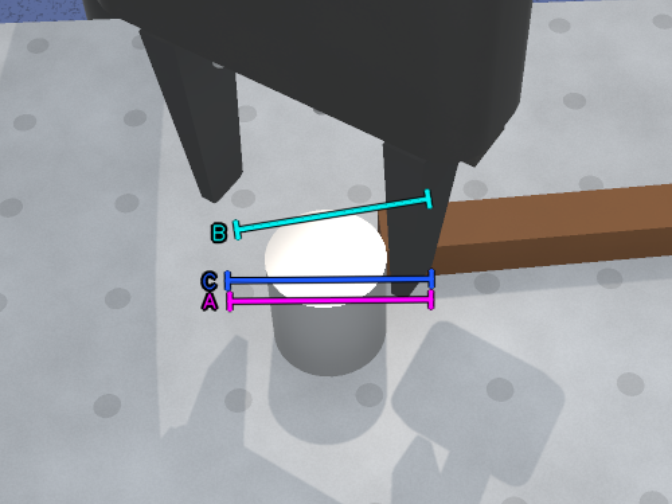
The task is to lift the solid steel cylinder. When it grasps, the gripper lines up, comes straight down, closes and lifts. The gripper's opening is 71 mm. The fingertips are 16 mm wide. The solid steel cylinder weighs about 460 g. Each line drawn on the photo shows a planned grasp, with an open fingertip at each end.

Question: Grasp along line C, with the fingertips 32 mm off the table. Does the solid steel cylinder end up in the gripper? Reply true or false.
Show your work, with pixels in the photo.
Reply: Open fingertips: [227, 280] and [431, 278]
Way in: clear.
The fingers overlap it by 12 mm from their tips.
Width at the pads: 41 mm
Once gripped, the pads press on it head-on.
Weight: about 460 g
Center of mass: [327, 294], 1 mm horizontally from the middle of where it's gripped
The pads can hold that.
Answer: true
